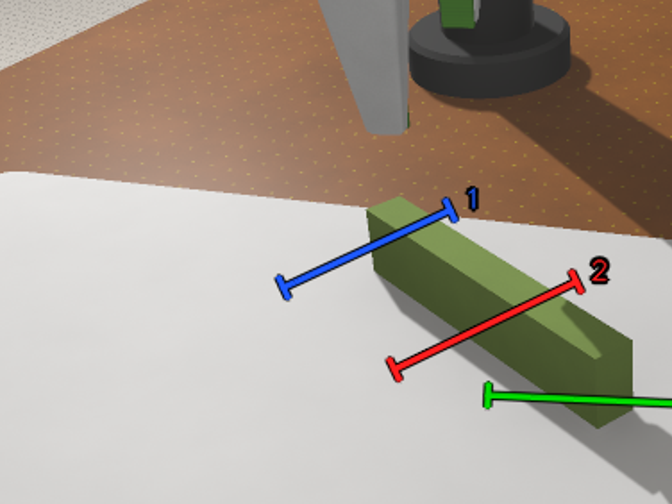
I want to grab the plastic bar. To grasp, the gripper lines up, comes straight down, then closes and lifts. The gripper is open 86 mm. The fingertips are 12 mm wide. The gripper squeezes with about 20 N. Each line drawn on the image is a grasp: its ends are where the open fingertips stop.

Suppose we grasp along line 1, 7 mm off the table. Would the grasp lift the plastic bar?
No.
